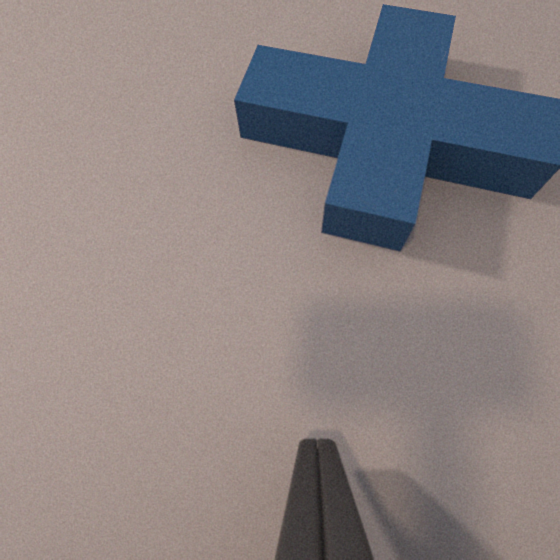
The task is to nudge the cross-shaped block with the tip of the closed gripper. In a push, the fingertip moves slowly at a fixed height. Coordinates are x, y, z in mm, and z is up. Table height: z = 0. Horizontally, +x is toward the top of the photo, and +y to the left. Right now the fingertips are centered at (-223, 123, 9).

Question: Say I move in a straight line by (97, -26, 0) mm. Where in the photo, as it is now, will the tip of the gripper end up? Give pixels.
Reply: (389, 116)

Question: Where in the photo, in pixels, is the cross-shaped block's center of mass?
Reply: (391, 120)

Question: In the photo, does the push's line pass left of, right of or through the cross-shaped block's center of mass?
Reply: Through it

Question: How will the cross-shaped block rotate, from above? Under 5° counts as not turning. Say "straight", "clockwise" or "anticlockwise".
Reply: straight
